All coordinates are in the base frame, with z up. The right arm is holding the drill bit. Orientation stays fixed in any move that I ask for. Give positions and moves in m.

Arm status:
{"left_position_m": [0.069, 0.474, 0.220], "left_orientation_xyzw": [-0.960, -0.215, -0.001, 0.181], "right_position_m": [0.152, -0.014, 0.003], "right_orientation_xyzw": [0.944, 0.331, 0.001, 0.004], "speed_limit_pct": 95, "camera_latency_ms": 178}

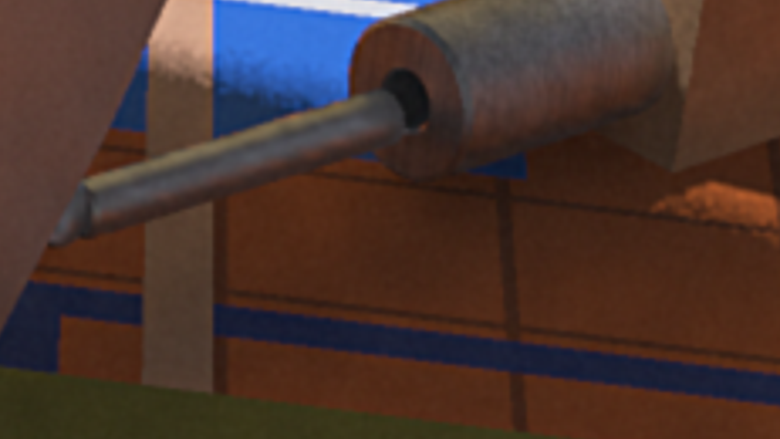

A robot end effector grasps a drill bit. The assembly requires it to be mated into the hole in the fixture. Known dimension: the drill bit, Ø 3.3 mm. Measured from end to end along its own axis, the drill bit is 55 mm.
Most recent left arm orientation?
[-0.960, -0.215, -0.001, 0.181]

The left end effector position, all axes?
[0.069, 0.474, 0.220]
